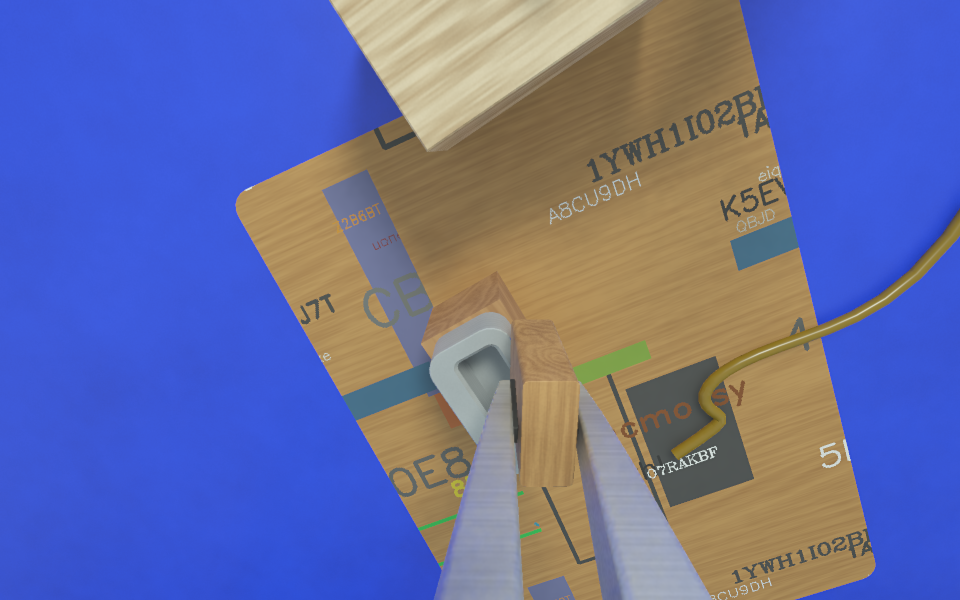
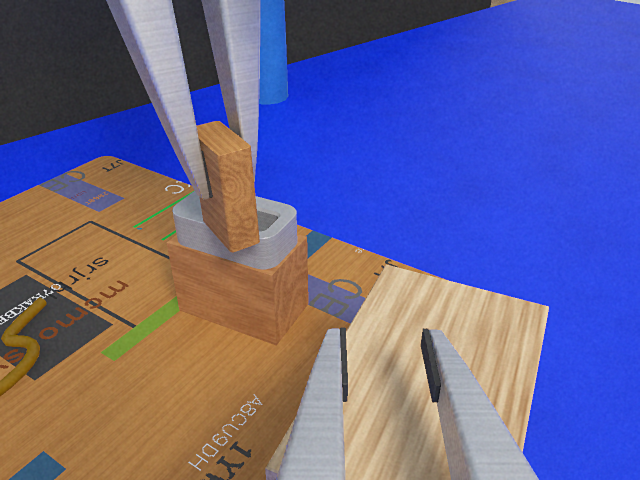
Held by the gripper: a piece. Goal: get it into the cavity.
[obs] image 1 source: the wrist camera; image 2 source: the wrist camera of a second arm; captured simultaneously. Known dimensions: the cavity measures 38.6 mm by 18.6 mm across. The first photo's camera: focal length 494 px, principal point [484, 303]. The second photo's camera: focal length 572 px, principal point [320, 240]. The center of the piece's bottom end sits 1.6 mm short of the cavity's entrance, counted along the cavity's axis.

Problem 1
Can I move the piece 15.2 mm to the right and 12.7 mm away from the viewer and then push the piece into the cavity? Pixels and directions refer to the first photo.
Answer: Not yet. That move goes the wrong way. Roll the piece 31.1° anticlockwise, as seen from its back end. Move the piece 15.2 mm to the left and 12.7 mm away from the viewer. Then push it straight in.
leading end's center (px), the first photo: [531, 362]
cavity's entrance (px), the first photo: [497, 392]
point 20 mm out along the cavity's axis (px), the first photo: [499, 416]
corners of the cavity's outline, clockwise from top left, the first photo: [454, 366], [493, 345], [539, 417], [501, 436]
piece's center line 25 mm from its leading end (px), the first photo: [538, 390]
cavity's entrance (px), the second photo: [241, 214]
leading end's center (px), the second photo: [230, 231]
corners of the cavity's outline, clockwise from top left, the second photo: [203, 214], [222, 198], [279, 214], [262, 230]
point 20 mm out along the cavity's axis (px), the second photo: [238, 182]
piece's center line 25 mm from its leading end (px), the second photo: [225, 190]
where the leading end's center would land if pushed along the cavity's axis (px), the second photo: [231, 233]
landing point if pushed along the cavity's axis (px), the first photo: [530, 360]
